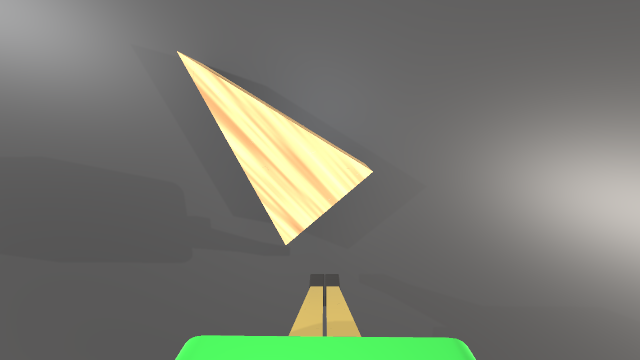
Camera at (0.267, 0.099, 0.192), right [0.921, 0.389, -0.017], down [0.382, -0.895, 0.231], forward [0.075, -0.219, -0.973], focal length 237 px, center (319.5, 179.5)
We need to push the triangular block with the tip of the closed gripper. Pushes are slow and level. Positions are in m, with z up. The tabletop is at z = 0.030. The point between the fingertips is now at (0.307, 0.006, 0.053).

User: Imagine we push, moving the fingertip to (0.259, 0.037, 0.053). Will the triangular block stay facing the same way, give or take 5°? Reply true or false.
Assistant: false

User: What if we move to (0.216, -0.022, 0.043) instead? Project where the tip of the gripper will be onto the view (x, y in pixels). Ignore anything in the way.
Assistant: (190, 256)

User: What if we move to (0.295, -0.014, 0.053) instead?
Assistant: (297, 296)

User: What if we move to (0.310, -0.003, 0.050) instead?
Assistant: (323, 287)

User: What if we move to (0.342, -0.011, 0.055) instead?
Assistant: (361, 317)

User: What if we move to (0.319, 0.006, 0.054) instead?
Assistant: (341, 286)
